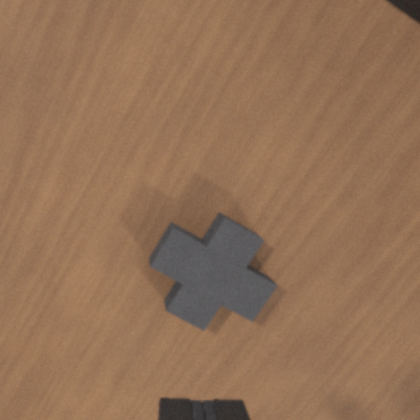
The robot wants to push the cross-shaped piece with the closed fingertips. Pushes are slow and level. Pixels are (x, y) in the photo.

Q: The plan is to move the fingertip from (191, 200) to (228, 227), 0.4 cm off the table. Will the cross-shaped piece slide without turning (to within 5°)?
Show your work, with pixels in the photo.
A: In the photo, it goes mostly right.
The center of mass is at (211, 271).
The push's line passes above the center of mass.
Pushing right, above the center of mass, turns it clockwise.
Answer: No
